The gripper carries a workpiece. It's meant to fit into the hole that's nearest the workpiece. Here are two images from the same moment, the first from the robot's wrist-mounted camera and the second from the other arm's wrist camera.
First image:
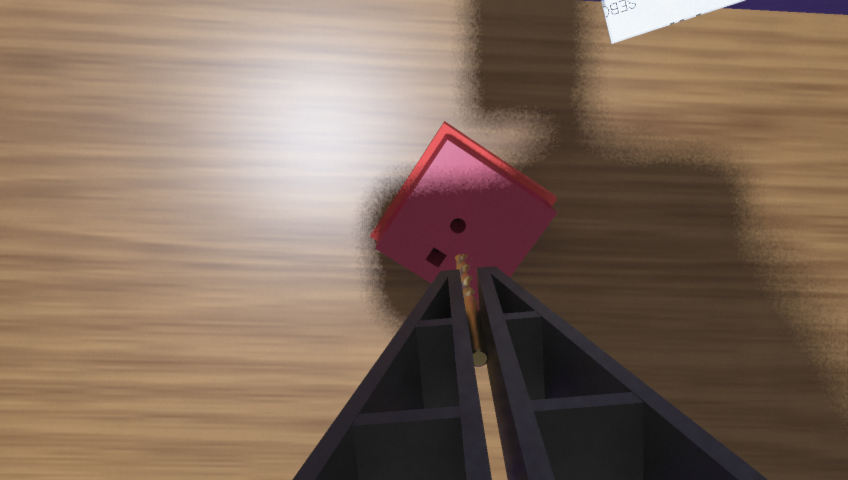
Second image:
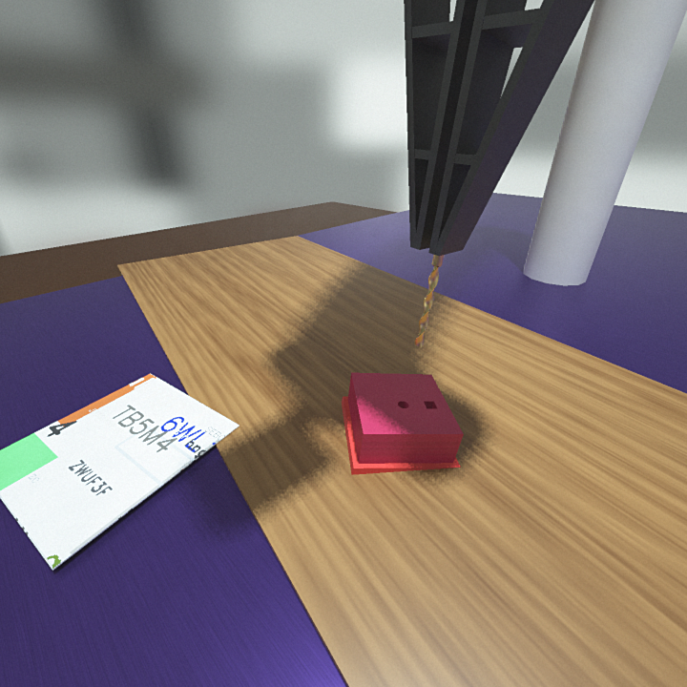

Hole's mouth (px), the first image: [458, 225]
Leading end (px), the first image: [461, 256]
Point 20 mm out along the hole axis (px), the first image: [461, 243]
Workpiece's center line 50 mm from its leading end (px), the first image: [474, 331]
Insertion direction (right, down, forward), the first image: [0.00, -0.28, 0.96]
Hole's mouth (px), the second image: [403, 404]
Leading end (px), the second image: [418, 345]
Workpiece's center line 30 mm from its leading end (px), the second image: [434, 276]
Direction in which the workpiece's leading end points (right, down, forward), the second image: [-0.09, 0.87, 0.49]
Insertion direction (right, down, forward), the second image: [-0.09, 0.87, 0.49]
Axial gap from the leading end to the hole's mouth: 32 mm
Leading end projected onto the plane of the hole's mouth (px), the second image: [404, 405]
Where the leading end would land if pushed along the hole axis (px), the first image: [456, 226]
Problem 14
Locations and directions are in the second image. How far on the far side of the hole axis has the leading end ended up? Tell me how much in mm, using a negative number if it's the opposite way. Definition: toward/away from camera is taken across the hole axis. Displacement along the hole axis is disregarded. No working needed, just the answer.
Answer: 0
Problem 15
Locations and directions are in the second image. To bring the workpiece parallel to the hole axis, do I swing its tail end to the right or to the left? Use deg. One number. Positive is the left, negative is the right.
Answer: 0
